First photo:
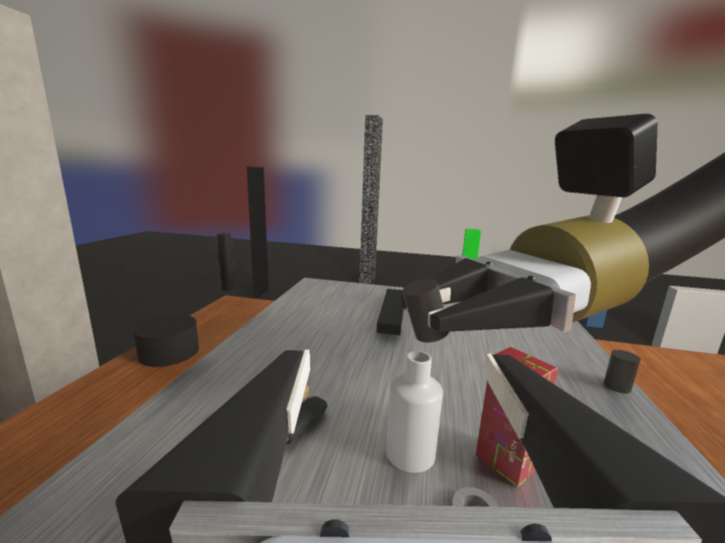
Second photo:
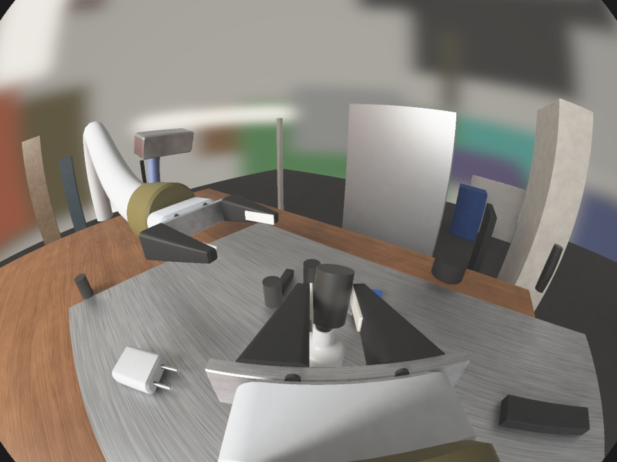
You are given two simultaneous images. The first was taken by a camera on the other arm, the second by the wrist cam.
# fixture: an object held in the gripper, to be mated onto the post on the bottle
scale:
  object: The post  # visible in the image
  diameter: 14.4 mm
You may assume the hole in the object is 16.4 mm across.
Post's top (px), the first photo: [419, 356]
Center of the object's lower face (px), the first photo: [432, 333]
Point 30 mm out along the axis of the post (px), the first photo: [423, 309]
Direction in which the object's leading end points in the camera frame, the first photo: [0.30, 0.90, 0.31]
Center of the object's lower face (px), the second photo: [327, 320]
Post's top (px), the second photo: [324, 325]
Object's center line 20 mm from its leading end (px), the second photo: [332, 287]
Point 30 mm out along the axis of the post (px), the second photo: [328, 289]
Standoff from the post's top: 13.7 mm
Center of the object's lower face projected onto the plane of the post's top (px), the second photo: [325, 335]
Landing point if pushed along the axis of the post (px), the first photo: [430, 353]

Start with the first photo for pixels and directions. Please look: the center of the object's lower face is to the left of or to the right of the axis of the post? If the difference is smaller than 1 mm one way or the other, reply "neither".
Right

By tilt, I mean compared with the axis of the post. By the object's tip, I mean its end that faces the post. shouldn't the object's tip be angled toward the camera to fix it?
yes

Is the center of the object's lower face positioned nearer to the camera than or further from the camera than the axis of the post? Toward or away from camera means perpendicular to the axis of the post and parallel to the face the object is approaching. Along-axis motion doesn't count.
Further

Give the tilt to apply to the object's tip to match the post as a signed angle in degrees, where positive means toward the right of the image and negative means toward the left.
-18.3°

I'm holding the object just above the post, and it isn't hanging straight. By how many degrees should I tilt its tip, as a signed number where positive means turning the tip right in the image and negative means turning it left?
-18.3°

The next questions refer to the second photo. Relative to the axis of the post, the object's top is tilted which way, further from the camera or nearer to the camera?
Further
